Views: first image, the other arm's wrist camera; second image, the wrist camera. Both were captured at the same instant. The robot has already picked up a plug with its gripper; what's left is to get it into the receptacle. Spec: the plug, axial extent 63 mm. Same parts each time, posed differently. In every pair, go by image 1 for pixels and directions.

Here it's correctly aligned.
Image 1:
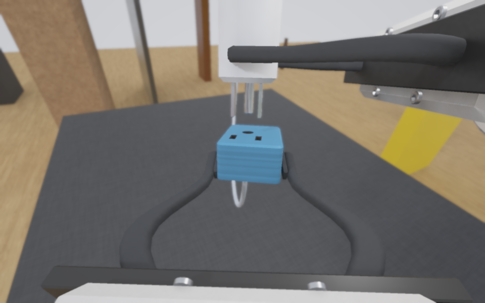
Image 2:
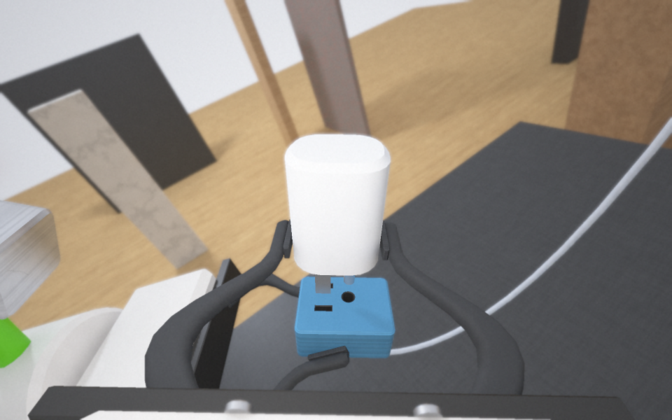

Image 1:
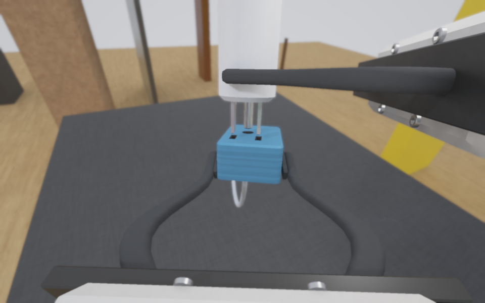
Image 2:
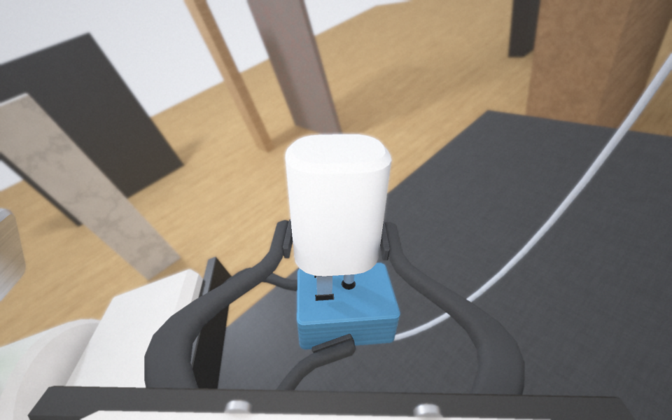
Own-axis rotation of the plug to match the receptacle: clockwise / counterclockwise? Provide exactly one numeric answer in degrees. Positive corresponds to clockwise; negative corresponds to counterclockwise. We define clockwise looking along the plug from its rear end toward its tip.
0

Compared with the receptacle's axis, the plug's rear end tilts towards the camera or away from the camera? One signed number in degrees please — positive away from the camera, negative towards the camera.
0

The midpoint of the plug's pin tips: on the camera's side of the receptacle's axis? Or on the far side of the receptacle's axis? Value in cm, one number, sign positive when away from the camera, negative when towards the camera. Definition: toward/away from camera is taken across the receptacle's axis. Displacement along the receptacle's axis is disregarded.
0.00
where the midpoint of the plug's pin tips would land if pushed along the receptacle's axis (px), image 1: (246, 135)

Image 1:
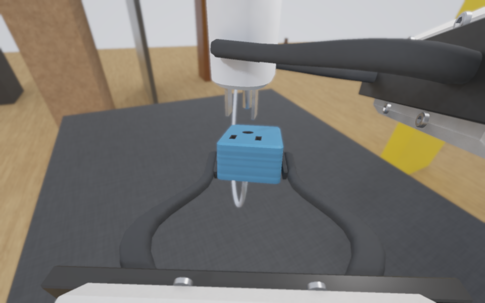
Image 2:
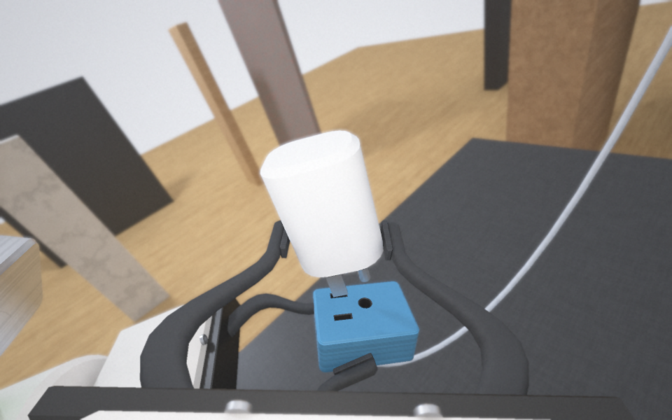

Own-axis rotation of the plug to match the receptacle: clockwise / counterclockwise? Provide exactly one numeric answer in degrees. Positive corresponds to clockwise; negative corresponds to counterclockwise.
-8

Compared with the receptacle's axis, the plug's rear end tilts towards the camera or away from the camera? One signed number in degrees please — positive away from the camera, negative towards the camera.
-15

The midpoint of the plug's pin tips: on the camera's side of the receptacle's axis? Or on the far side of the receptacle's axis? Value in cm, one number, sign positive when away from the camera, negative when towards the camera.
0.01
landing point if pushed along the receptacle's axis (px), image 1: (243, 134)

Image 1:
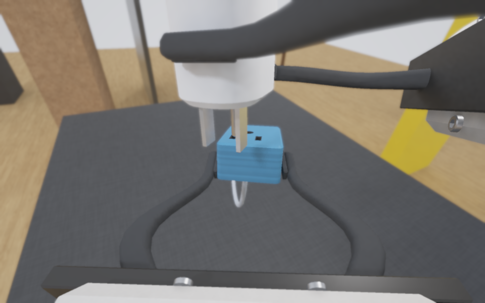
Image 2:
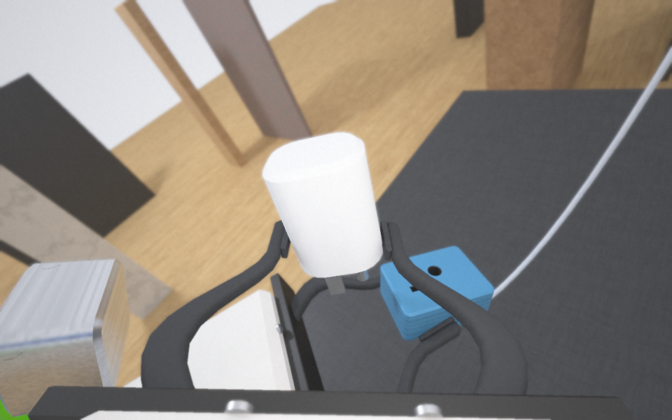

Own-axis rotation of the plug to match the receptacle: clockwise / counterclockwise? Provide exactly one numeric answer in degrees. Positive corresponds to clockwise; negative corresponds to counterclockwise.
-15

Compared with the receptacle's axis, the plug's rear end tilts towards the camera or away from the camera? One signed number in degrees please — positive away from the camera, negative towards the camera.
-7

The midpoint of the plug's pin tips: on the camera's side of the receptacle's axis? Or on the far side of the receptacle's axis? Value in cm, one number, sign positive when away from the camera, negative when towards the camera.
-3.34
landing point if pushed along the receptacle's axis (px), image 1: (231, 157)

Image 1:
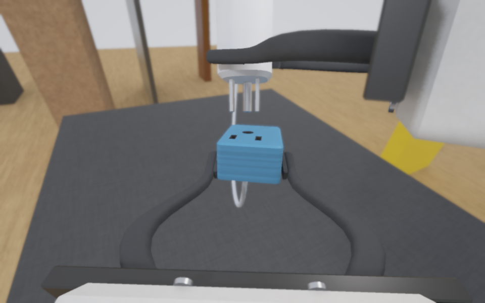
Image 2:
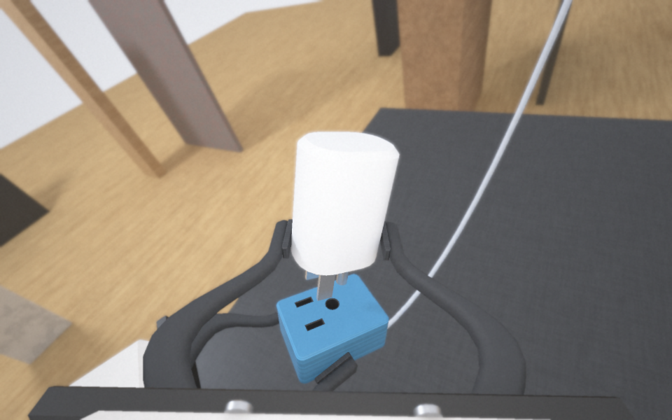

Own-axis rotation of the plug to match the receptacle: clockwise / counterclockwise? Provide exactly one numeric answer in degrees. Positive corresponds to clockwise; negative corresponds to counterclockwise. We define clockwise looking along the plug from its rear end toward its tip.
-1

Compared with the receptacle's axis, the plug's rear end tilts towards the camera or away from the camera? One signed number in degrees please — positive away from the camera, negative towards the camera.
9

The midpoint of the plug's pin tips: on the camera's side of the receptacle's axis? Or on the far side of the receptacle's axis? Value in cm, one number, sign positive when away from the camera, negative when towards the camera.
0.51
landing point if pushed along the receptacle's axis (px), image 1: (245, 132)

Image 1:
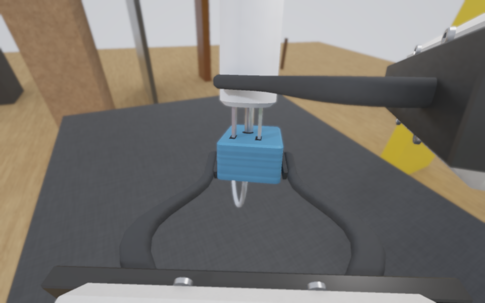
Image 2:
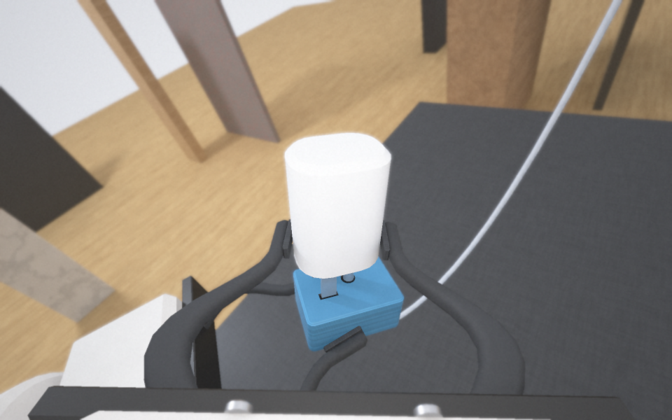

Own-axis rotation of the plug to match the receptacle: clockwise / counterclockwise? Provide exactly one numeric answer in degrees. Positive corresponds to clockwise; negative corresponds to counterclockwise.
0

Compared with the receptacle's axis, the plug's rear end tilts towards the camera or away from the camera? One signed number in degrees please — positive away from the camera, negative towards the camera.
0

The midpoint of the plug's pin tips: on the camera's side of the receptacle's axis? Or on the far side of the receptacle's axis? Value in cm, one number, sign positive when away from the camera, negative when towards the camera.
-0.01
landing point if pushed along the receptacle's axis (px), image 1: (247, 135)
